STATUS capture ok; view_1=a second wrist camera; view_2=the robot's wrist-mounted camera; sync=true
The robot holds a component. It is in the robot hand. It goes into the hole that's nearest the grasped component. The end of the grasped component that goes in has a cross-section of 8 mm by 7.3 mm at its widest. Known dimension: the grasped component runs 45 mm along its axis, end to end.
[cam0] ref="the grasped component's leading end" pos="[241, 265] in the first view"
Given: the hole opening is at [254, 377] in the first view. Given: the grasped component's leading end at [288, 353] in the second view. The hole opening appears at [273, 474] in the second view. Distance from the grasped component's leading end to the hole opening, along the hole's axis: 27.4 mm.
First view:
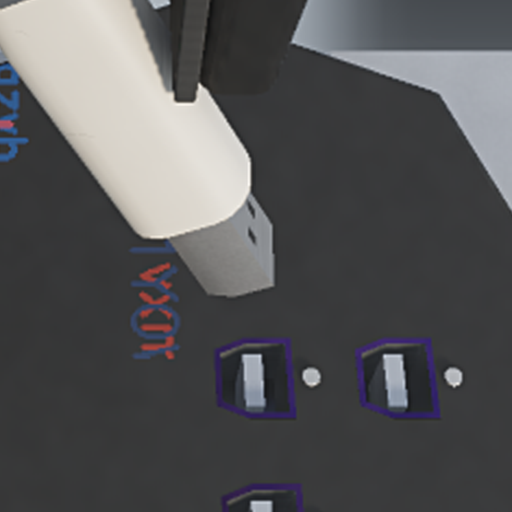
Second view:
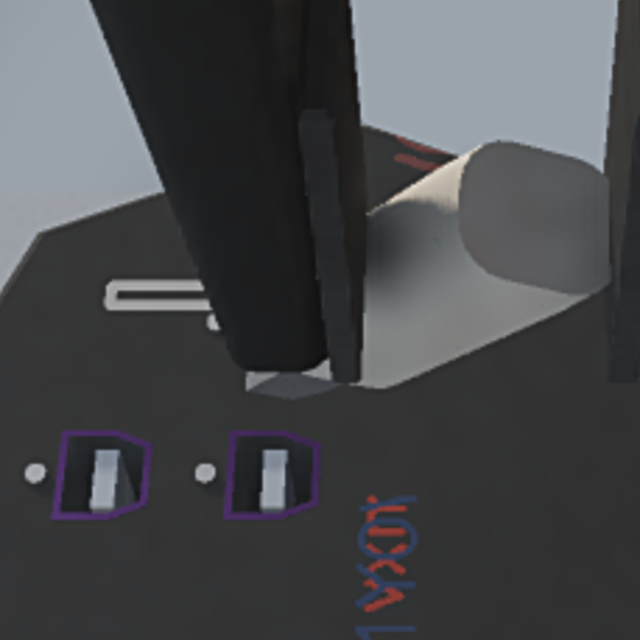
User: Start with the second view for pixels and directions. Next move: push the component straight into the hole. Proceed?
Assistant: No. Tilt the component's back end 24° left and 23° to the far side, pivoting on its leading end. Shift the component 3 mm left and 3 mm to the far side. Then guide it straight in.
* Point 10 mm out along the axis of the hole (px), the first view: [263, 346]
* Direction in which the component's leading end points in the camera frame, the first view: [0.47, 0.66, 0.59]
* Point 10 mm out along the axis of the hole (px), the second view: [263, 426]
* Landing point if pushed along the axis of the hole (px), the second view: [312, 493]
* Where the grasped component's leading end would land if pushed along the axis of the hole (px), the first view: [219, 360]

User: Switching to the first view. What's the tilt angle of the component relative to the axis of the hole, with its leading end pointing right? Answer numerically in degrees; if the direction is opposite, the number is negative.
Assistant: 31

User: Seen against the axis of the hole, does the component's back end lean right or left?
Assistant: Left
